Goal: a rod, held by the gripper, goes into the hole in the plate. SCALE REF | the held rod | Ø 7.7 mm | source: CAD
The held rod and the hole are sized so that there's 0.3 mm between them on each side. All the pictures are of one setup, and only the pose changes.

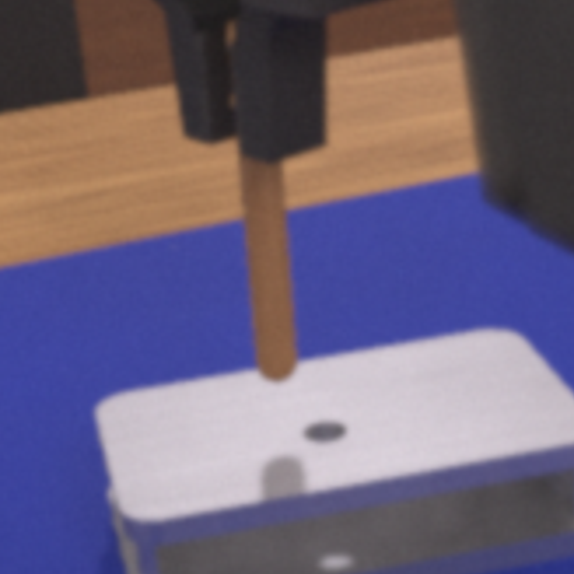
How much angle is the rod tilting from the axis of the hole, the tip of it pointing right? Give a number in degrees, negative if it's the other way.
-1
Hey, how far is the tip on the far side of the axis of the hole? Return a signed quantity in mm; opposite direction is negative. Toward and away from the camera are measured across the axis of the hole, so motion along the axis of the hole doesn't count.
2
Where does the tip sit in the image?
(278,380)
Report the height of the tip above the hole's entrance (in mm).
11 mm

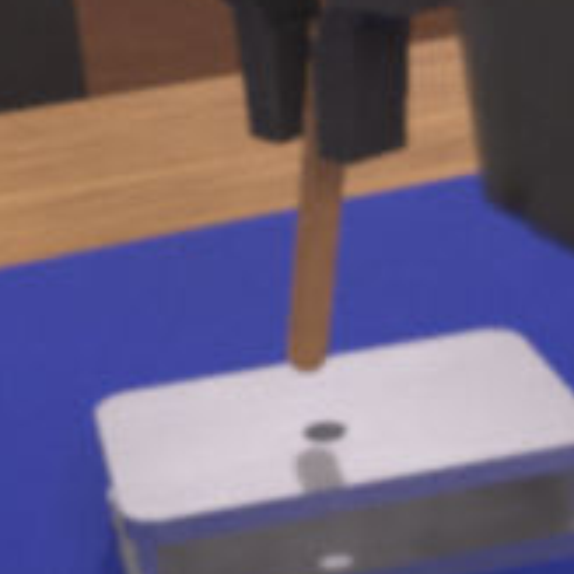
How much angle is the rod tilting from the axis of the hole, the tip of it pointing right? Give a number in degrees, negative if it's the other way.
-9
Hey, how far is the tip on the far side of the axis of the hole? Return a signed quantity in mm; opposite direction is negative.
4
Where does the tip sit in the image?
(305,370)
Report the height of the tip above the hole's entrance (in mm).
11 mm

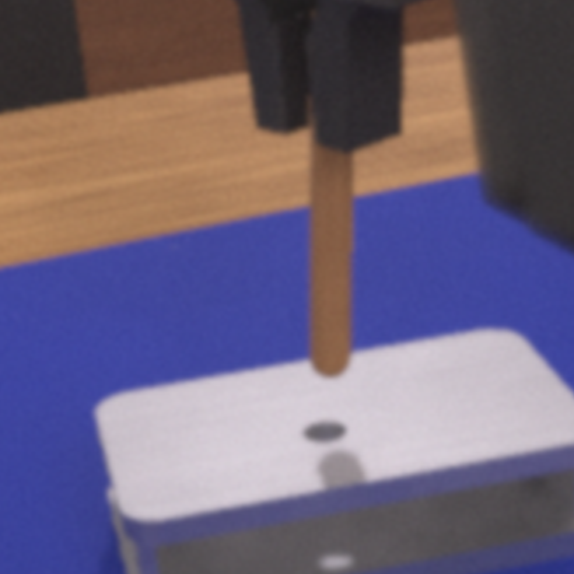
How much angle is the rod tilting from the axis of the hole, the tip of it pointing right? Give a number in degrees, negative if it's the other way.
-5
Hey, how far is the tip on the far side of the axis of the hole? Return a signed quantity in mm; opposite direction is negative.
1
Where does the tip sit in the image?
(330,376)
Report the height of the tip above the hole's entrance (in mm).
11 mm
